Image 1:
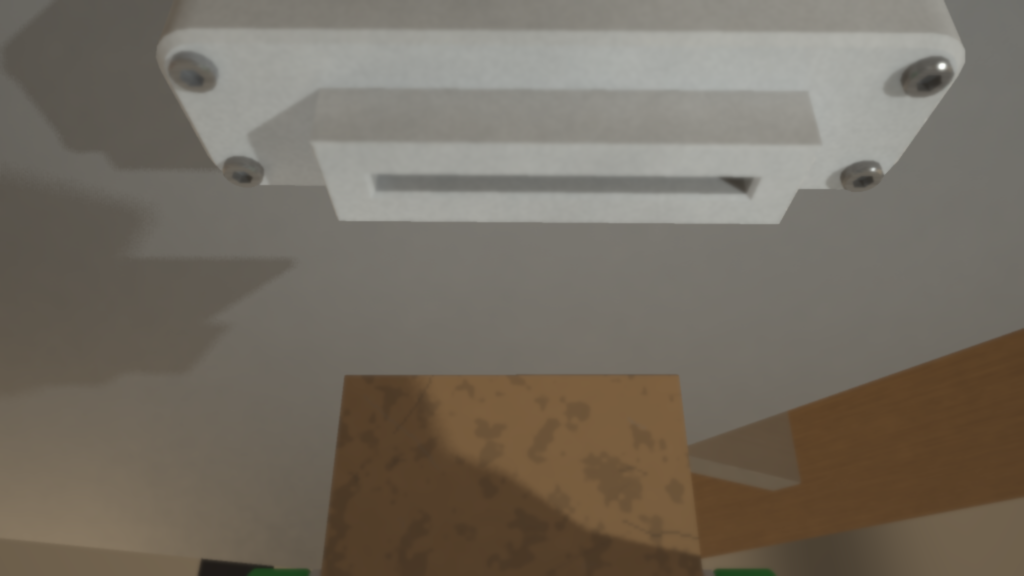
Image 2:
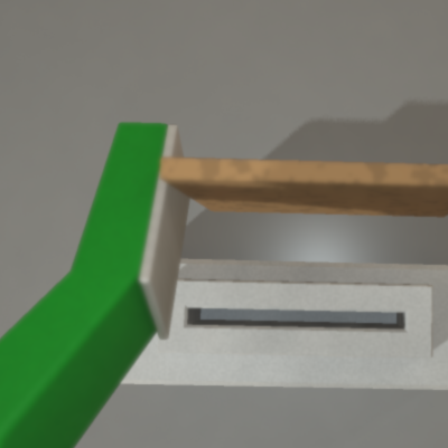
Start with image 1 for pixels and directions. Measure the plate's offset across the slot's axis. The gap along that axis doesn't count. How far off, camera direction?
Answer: 25.8 mm too far from the camera.

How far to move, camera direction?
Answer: 25.8 mm toward the camera.

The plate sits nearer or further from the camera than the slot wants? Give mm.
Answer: Further, 25.8 mm.

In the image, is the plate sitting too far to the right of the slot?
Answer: No
